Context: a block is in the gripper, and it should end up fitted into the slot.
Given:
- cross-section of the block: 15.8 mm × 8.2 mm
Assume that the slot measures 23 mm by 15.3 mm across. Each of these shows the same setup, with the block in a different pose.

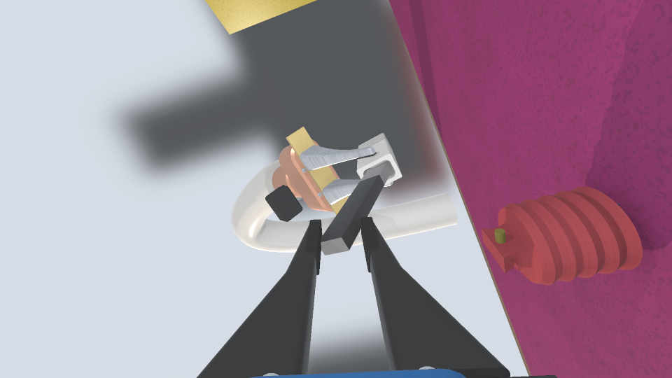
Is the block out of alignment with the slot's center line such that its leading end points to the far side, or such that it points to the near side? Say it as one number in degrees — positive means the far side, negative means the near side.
-6.1
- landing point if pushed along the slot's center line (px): [378, 166]

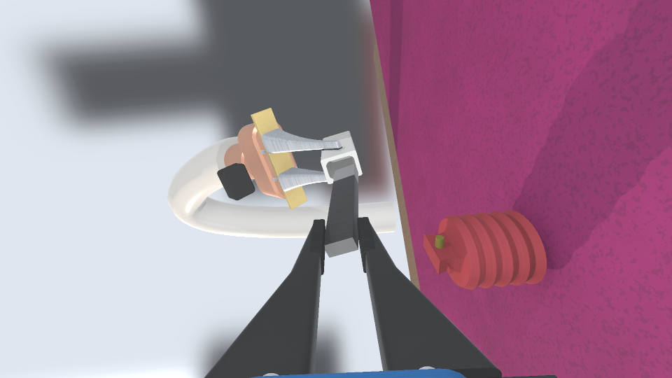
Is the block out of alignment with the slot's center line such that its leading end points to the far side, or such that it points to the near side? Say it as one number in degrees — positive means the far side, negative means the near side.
-7.0
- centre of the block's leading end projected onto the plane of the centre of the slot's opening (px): [345, 165]

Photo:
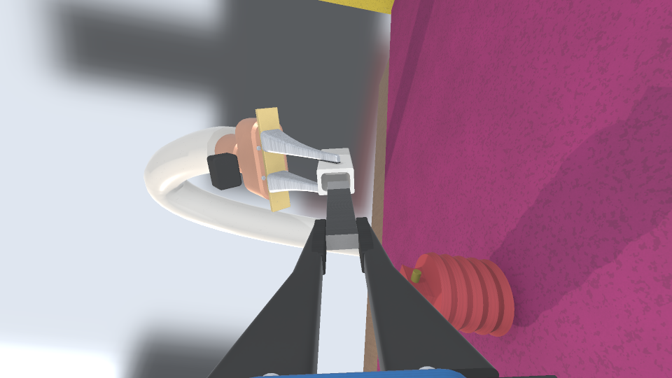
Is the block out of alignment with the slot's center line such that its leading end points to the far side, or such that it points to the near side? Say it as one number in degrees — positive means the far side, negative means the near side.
-0.3
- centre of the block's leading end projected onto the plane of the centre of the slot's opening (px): [338, 181]

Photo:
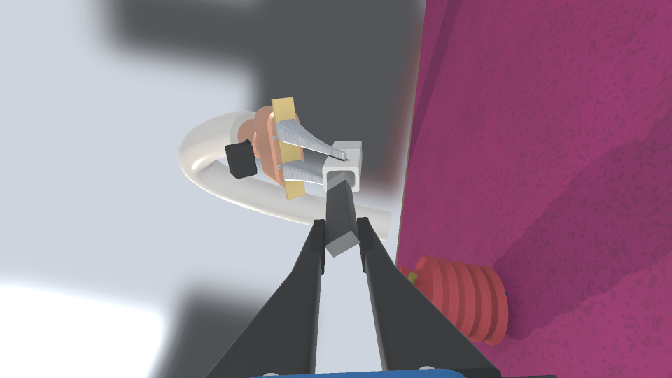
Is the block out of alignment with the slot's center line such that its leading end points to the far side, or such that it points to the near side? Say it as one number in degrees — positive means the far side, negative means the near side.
2.1
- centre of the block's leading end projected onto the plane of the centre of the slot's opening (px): [340, 173]

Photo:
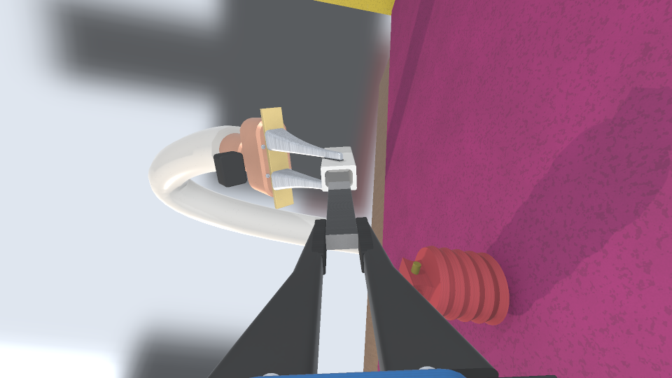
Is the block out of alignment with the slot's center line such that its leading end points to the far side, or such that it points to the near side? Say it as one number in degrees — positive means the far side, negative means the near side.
0.0
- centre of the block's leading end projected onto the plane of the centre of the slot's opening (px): [338, 178]

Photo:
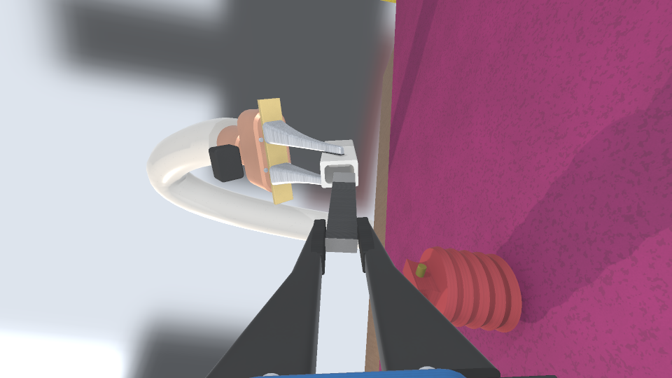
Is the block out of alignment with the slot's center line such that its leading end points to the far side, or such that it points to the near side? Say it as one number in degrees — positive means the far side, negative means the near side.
-5.0
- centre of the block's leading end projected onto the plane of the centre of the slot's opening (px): [344, 173]
